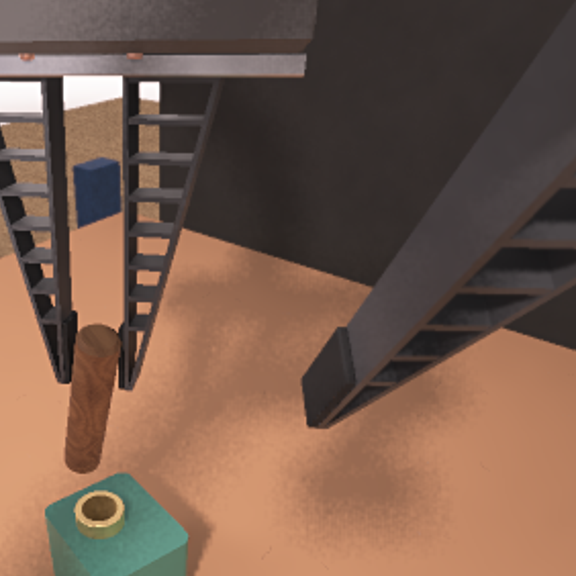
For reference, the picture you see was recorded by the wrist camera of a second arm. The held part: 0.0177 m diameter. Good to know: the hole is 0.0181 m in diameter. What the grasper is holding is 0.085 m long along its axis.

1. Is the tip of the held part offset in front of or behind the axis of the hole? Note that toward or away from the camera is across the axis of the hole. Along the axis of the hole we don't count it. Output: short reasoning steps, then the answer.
Lower end at (81, 460), hole at (99, 507)
Gap along the axis ≈ 25.9 mm
Pushed straight in, it lands at (85, 498)
Its miss has a component of 10.8 px away from the viewer
Scale that way ≈ 1.42 px/mm
Offset = 10.8 / 1.42 = 7.6 mm
=> Behind

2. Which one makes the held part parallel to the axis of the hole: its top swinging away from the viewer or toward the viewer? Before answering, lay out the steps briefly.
If it were straight, the held part would be seen about 49° from end-on
It's seen about 34° from end-on
Its top leans 49 - 34 = 15° toward the viewer, so its lower end points away from the viewer
=> Away

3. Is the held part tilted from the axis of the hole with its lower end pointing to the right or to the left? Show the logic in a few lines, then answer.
Lower end at (81, 460)
50 mm back along its center line: (91, 394)
If it were straight, that would be at (73, 374)
The difference has a component of 15.7 px to the right
At about 2.33 px/mm, that's 15.7 / 2.33 = 6.7 mm
Its top leans asin(6.7 / 50) = 8° that way, so its lower end points to the left
=> Left

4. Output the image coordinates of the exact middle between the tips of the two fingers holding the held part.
(98, 379)

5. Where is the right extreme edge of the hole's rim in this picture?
(117, 506)
